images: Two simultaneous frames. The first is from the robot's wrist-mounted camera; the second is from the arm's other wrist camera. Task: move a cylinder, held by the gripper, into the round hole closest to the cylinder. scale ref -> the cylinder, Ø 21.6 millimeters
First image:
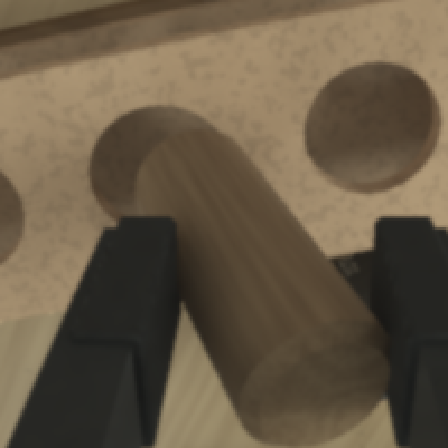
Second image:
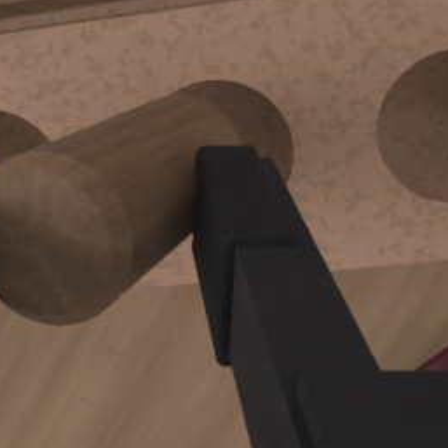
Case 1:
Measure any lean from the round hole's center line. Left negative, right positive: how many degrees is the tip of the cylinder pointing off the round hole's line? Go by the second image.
14°
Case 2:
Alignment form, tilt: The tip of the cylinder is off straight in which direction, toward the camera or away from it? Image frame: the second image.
The tip is off straight by 4° away from the camera.
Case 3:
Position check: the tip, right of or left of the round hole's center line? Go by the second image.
Left
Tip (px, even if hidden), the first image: x=190, y=178
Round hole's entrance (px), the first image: x=160, y=173
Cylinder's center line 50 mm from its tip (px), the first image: x=300, y=356
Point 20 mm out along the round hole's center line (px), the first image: x=161, y=224
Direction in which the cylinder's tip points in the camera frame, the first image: [-0.37, -0.44, 0.82]
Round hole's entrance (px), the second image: x=215, y=155
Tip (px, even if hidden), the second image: x=183, y=156
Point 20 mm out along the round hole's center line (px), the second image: x=213, y=191
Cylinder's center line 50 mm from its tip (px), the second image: x=68, y=227
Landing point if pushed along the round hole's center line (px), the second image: x=184, y=152
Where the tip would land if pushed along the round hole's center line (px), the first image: x=190, y=173
